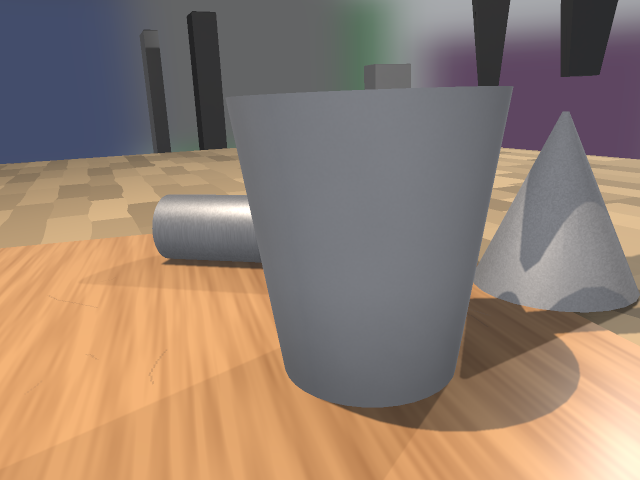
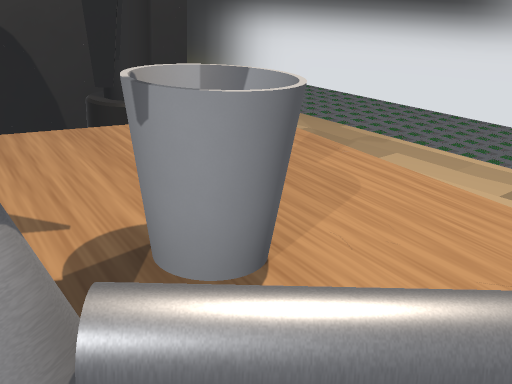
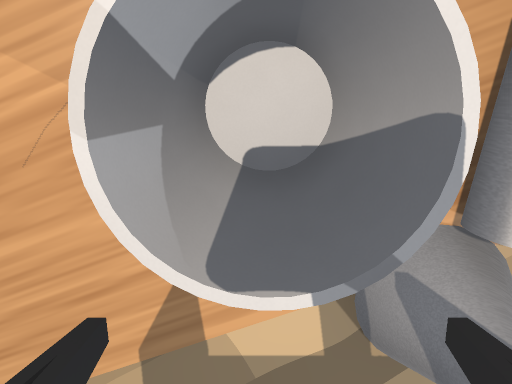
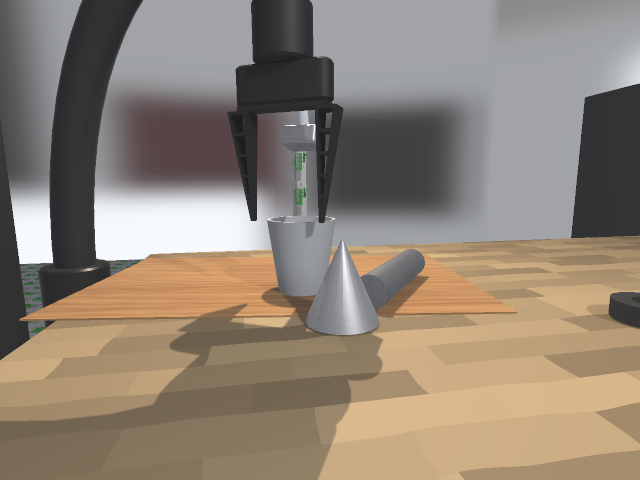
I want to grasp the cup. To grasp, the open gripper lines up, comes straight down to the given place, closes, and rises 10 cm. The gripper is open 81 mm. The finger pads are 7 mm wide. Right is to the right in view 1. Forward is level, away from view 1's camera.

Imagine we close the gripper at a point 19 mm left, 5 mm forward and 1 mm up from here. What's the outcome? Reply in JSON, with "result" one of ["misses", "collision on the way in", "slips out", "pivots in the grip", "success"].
{"result": "misses"}
